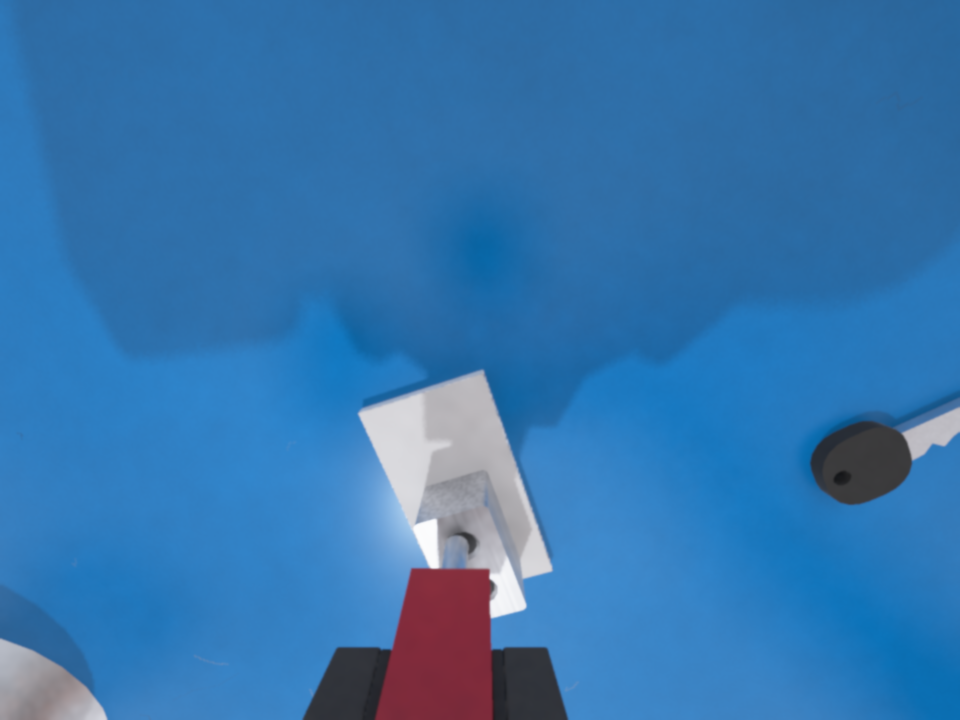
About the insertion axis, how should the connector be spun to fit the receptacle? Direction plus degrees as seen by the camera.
CCW 18.8°

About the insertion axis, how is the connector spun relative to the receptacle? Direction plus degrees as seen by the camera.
CW 18.8°

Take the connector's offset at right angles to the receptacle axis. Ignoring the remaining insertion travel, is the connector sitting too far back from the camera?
No.

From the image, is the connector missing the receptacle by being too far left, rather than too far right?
Yes
